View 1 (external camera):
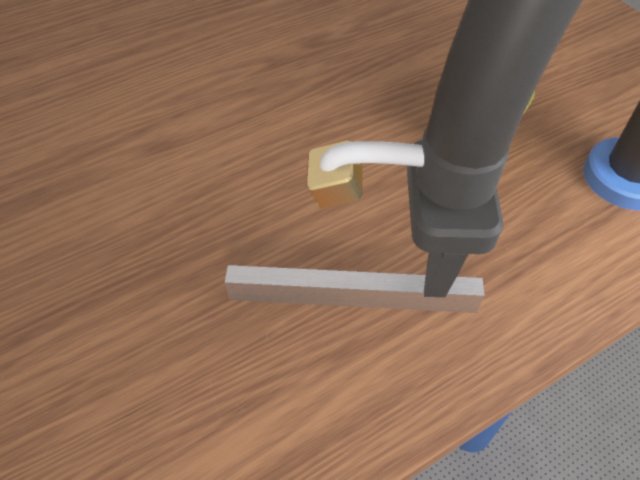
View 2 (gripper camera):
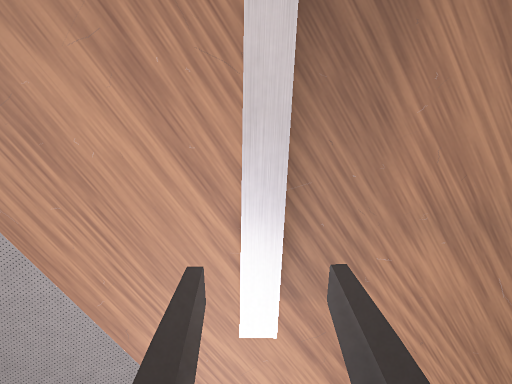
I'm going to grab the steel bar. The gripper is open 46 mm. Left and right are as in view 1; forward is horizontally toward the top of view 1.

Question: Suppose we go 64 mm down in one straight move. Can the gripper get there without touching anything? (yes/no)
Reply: no
